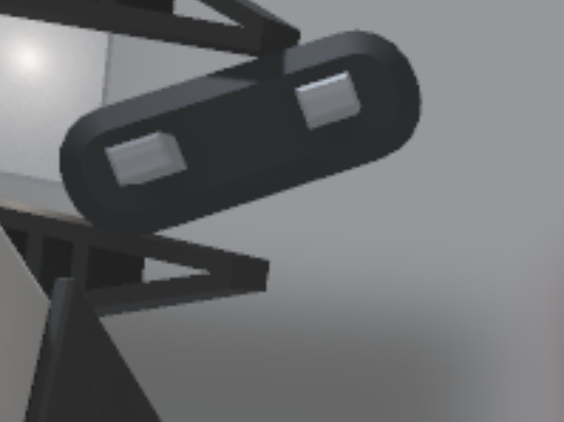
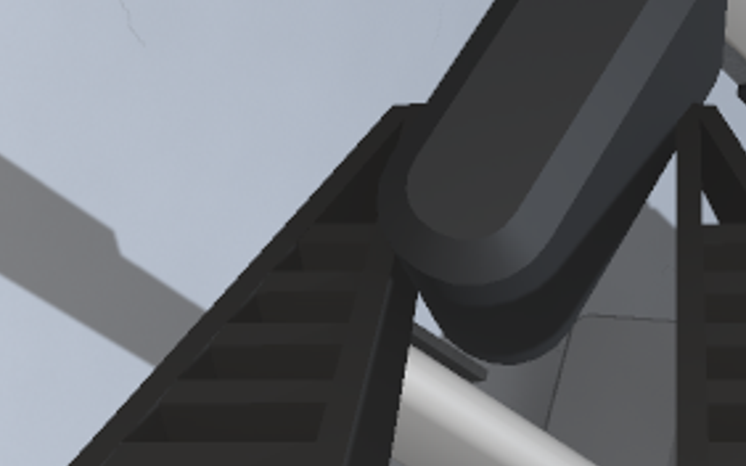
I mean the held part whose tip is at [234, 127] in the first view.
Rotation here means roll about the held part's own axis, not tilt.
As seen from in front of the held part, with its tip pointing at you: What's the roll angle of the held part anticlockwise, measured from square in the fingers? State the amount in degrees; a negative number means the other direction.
29
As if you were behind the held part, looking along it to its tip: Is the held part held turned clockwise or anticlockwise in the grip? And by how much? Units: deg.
29° clockwise
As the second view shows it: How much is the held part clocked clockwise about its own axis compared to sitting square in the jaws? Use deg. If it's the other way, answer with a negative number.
29
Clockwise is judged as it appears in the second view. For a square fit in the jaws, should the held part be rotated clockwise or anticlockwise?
Anticlockwise
